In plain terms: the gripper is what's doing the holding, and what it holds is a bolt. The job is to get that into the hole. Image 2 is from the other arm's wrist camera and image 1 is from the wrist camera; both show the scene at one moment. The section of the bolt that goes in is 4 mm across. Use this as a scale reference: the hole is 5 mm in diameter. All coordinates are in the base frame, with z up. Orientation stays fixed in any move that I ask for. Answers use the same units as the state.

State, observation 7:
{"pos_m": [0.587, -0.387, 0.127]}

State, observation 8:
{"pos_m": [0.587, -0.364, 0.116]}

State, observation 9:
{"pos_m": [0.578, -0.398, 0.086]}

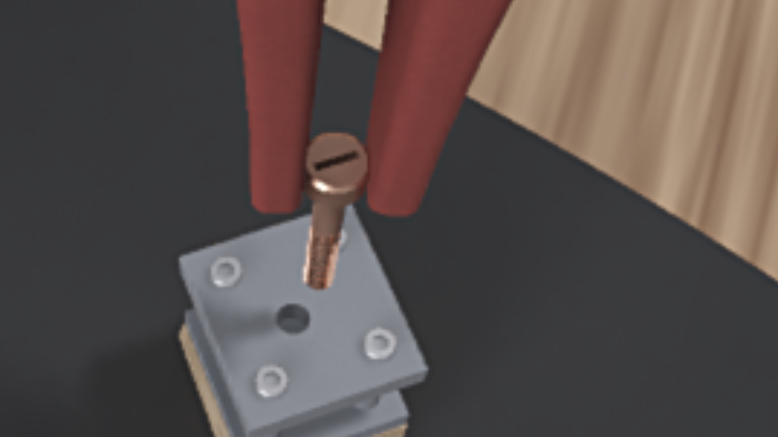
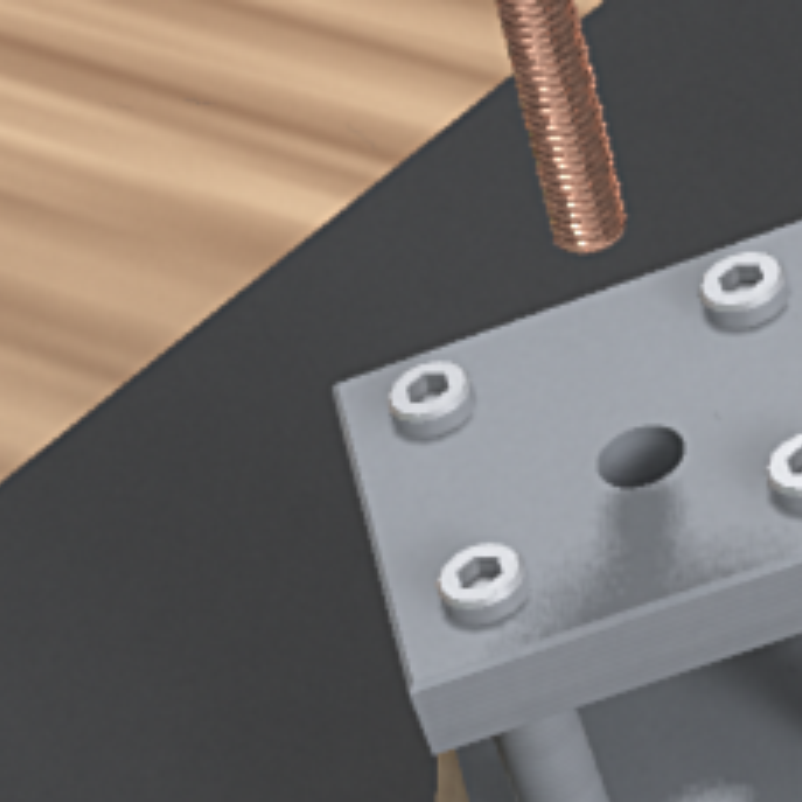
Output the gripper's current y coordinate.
-0.398 m
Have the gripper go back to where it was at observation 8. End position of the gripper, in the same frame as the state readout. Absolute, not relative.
[0.587, -0.364, 0.116]
